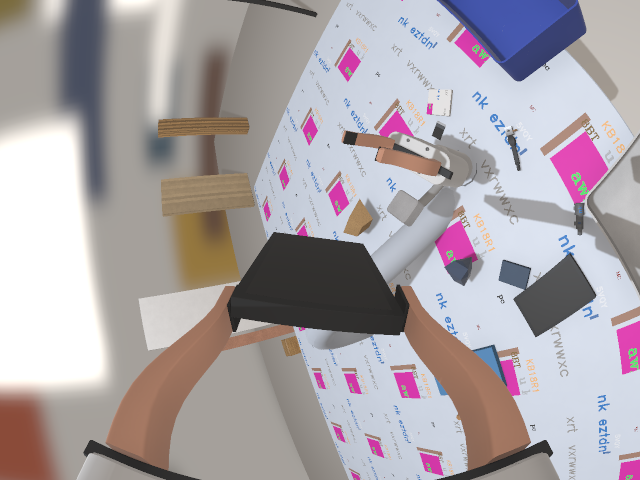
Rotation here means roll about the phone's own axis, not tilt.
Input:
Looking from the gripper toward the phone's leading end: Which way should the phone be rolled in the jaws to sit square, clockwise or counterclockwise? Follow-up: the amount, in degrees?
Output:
8° counterclockwise

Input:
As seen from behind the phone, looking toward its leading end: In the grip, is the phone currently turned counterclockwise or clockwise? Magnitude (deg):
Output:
8° clockwise

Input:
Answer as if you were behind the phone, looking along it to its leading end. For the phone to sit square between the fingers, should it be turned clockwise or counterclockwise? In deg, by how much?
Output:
8° counterclockwise

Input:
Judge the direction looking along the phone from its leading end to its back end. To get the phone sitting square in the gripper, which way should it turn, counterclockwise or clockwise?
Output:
Clockwise

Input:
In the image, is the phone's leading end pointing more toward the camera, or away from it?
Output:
Away
